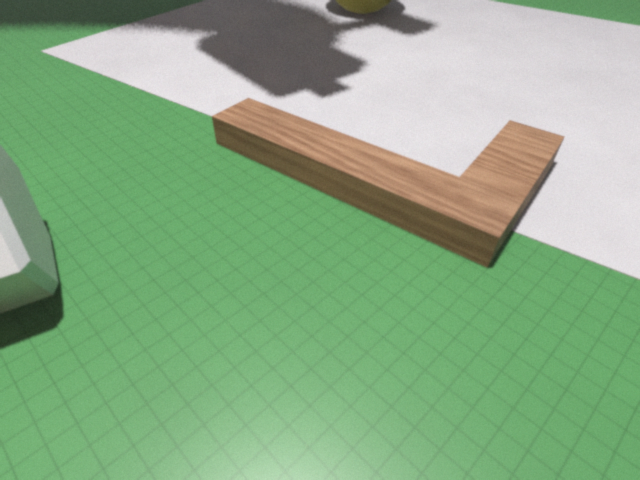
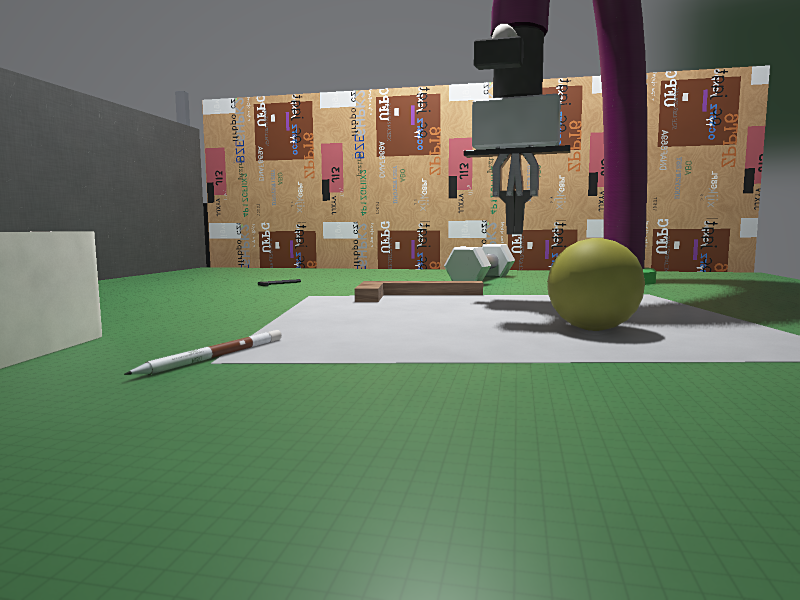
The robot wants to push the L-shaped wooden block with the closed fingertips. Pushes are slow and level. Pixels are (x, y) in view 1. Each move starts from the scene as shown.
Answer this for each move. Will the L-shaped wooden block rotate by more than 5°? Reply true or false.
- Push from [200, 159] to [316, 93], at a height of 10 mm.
true
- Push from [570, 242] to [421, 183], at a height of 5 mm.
false
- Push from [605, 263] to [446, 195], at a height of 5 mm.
false
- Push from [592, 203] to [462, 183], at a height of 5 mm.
false
